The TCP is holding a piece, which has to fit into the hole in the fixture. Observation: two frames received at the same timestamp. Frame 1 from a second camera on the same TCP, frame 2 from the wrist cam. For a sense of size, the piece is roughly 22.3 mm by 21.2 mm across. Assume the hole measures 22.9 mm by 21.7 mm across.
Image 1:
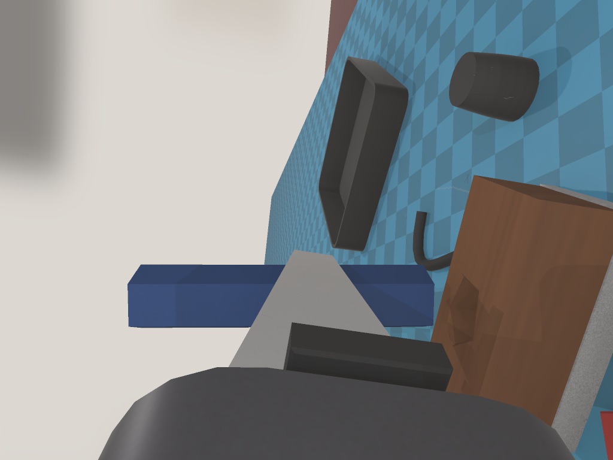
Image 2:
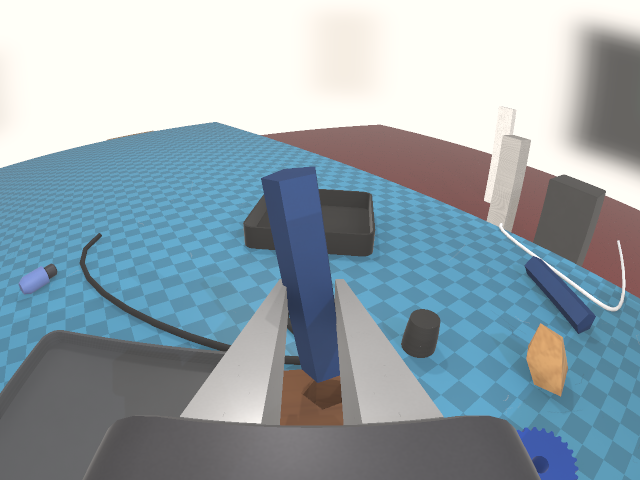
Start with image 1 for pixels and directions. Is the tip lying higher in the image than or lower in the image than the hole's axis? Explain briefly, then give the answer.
Tip at (425, 298), hole at (461, 311)
Gap along the axis ≈ 10.1 mm
Pushed straight in, it lands at (453, 302)
Its miss has a component of 7.6 px toward the top of the picture
Scale that way ≈ 2.96 px/mm
Offset = 7.6 / 2.96 = 2.6 mm
Answer: higher

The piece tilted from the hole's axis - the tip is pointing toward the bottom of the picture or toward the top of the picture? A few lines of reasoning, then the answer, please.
Tip at (425, 298)
50 mm back along its center line: (280, 298)
If it were straight, that would be at (282, 278)
The difference has a component of 20.6 px toward the bottom of the picture
At about 2.96 px/mm, that's 20.6 / 2.96 = 7.0 mm
Its tail end leans asin(7.0 / 50) = 8° that way, so its tip points toward the top of the picture
Answer: up

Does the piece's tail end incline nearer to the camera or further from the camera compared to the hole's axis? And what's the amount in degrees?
further, 3 deg

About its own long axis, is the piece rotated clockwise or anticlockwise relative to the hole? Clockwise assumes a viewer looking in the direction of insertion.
clockwise

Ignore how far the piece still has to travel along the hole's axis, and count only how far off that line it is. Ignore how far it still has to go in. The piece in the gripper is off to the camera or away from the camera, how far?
Away from the camera, 7.2 mm.

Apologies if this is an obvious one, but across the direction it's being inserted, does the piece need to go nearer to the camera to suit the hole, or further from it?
nearer
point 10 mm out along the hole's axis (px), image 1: (432, 306)
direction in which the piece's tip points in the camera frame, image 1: [1.00, 0.00, 0.04]
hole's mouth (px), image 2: (326, 390)
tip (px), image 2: (324, 366)
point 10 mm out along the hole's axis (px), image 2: (327, 377)
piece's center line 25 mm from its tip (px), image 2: (317, 328)
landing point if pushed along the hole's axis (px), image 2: (323, 380)

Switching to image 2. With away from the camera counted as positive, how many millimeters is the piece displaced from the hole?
7.4 mm

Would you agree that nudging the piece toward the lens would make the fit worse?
No

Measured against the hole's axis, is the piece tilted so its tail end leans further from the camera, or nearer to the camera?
nearer

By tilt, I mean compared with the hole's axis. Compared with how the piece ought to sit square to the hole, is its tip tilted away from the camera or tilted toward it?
Away from the camera
